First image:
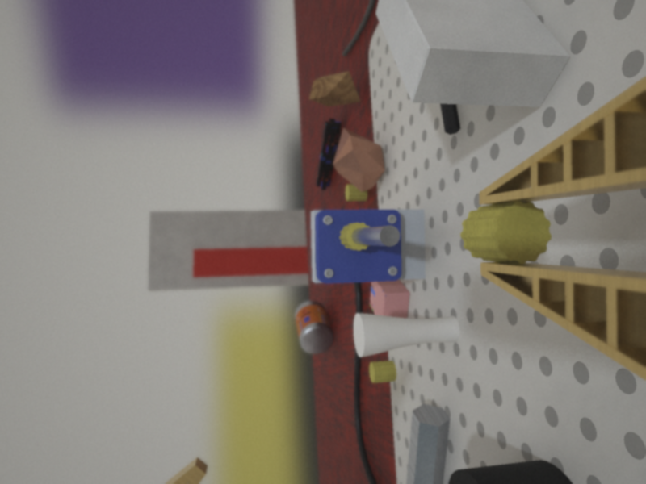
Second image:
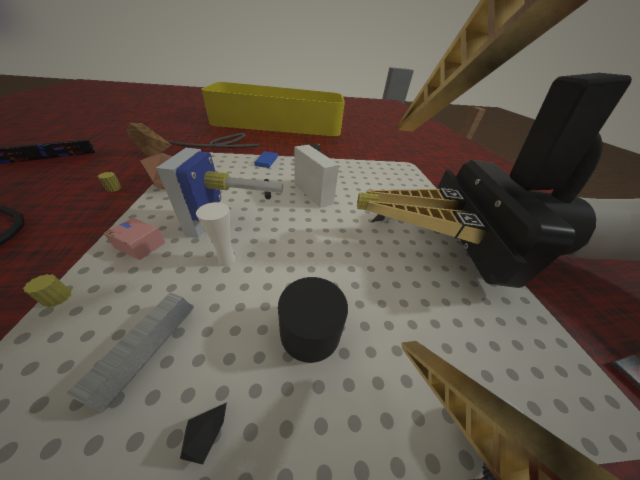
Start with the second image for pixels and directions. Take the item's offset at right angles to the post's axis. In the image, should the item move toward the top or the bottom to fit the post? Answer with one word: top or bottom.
top

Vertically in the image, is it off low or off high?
Low

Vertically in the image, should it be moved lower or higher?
Higher

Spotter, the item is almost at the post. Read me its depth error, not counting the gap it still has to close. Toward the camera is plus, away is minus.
-2.3 mm
